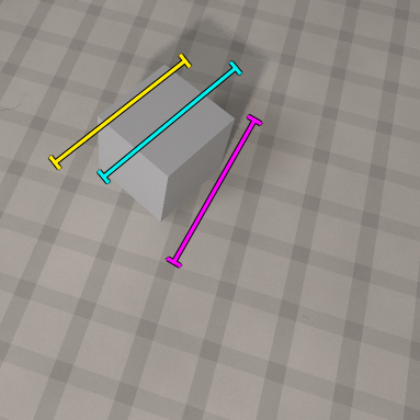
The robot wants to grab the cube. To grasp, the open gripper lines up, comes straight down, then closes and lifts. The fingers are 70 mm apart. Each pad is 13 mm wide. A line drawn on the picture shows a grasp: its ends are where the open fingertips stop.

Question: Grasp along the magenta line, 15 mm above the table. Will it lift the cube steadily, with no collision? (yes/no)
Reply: no
